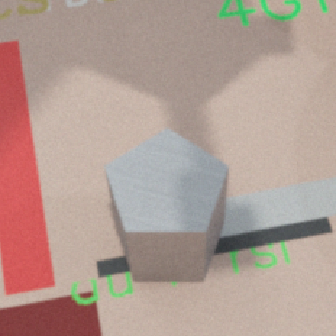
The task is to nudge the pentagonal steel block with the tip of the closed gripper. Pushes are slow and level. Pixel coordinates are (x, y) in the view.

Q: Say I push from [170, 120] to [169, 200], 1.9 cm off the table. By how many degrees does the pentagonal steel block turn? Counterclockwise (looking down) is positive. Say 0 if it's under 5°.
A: 0
